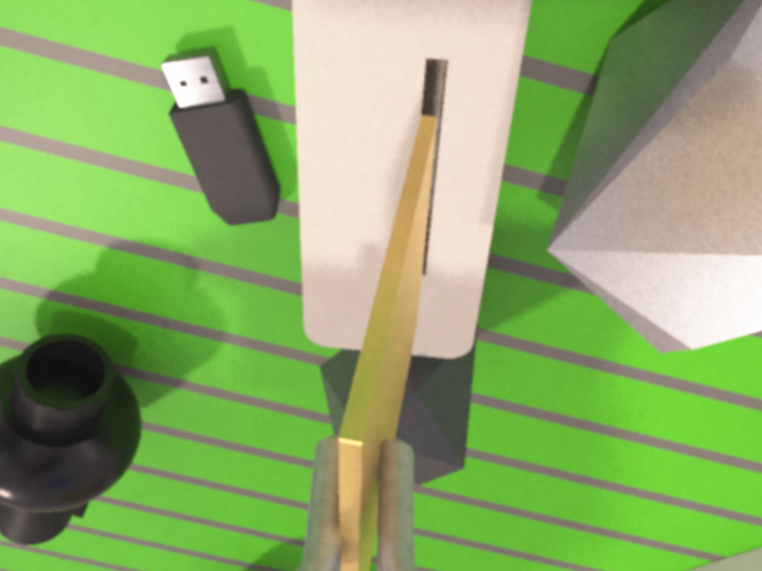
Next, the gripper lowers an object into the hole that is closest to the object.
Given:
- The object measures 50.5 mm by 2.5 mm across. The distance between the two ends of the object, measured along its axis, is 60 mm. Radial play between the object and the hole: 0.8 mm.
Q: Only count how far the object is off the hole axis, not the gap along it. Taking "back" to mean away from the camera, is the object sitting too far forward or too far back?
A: too far forward
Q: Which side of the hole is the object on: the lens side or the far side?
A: the lens side
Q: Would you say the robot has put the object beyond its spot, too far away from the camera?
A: No
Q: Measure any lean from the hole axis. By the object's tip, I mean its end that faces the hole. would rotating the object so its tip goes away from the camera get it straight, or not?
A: yes
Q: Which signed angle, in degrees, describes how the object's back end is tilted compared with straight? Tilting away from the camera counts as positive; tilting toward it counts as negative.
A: +3°
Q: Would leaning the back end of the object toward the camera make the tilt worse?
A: No
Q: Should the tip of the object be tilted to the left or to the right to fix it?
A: The tip should be tilted to the left.
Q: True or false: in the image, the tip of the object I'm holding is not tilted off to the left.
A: True
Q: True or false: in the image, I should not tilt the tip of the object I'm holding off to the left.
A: False
